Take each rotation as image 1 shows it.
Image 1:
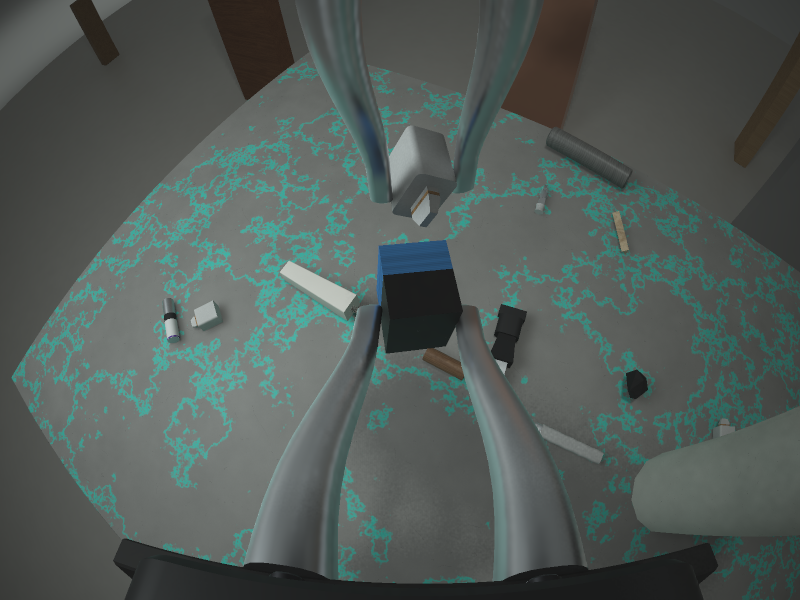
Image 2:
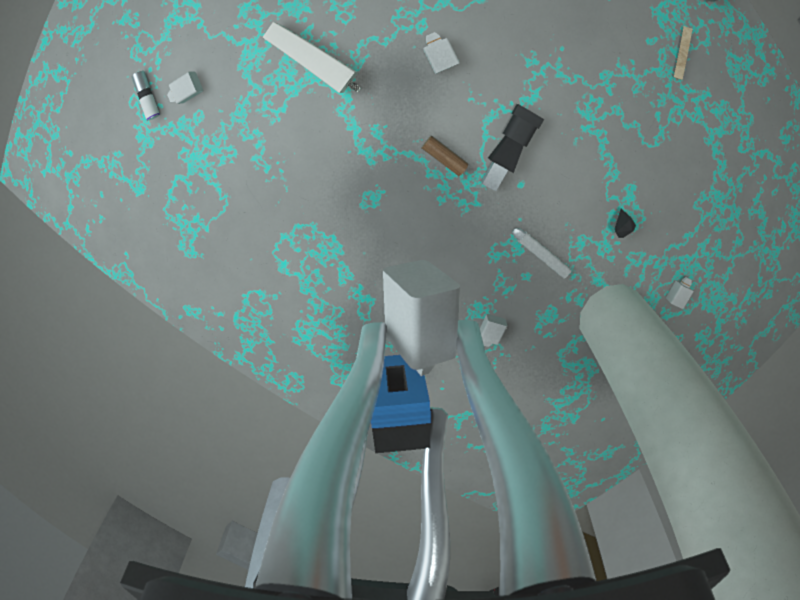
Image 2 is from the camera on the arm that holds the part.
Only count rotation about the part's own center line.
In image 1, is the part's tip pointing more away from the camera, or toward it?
Toward

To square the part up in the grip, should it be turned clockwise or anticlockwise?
Anticlockwise
